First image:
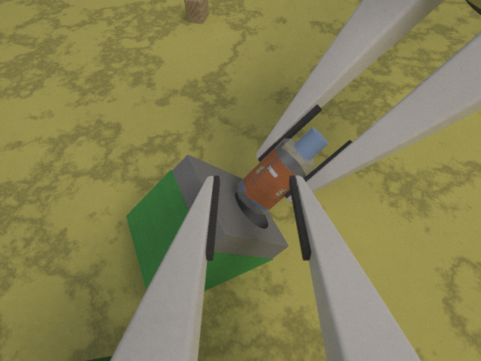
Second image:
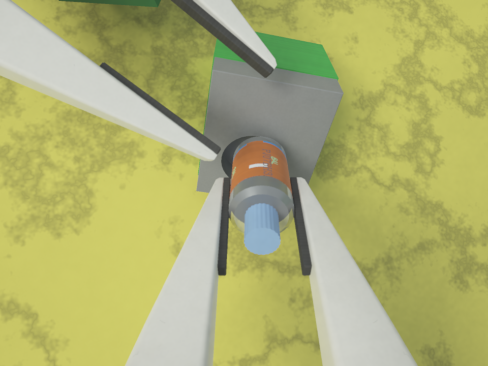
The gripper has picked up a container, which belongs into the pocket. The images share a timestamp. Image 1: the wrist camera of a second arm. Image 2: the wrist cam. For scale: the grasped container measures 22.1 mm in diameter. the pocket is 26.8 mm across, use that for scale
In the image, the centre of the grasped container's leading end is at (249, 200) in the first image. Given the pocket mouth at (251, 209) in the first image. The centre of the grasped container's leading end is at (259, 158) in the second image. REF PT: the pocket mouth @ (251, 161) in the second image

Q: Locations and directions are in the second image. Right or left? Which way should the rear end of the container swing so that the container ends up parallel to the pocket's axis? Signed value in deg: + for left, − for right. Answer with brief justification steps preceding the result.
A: Leading end at (259, 158)
50 mm back along its center line: (262, 238)
If it were straight, that would be at (264, 249)
The difference has a component of 1.9 px left
At about 3.22 px/mm, that's 1.9 / 3.22 = 0.6 mm
Its rear end leans asin(0.6 / 50) = 1° that way, so its leading end points right
Answer: -1

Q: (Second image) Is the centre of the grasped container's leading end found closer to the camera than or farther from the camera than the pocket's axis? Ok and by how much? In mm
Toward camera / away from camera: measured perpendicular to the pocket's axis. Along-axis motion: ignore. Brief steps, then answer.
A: The second image: leading end at (259, 158), pocket at (251, 161)
The first image: leading end at (249, 200), pocket at (251, 209)
Let g be the gap along the axis, d the offset away from the second image's camera, and s the offset to the right in the second image
s ≈ 3.5 mm
In the second image it looks -1.6 mm out along the axis: 0.59 g + 0.81 d - 0.02 s = -1.6
In the first image it looks 2.3 mm out along the axis: 0.94 g + 0.34 d + 0.1 s = 2.3
Solving: g = 3.7 mm, d = -4.6 mm
Answer: Closer, 4.6 mm

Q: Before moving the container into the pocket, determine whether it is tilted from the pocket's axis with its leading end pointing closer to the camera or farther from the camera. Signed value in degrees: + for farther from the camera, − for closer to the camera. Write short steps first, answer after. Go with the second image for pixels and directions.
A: If it were straight, the container would be seen about 35° from end-on
It's seen about 29° from end-on
Its rear end leans 35 - 29 = 6° closer to the camera, so its leading end points farther from the camera
Answer: 6
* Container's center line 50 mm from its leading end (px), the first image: (317, 137)
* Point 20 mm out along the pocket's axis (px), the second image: (252, 191)
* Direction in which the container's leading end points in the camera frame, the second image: [0.02, -0.55, 0.84]
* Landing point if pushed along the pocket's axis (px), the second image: (259, 153)
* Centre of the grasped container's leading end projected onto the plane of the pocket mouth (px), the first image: (244, 204)
